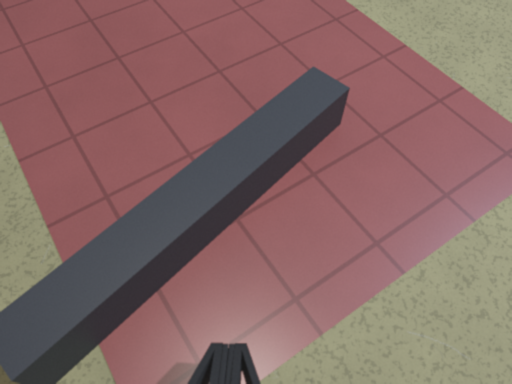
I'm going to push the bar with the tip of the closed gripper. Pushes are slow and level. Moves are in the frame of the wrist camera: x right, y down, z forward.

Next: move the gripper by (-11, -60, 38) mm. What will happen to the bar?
It slides along with almost no turn.

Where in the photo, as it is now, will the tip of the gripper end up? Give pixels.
(209, 182)
